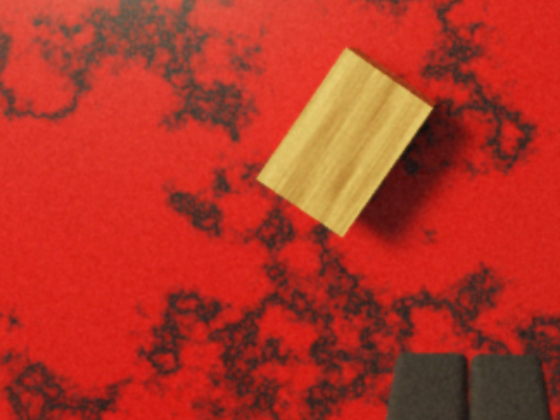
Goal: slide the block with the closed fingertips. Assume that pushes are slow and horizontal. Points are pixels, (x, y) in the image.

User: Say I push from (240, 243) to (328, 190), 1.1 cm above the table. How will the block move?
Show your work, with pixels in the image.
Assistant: In the image, it goes mostly right.
The center of mass is at (350, 139).
The push's line passes below the center of mass.
Pushing right, below the center of mass, turns it counterclockwise.
Answer: It slides, and turns counterclockwise by about 15° (seen from above).
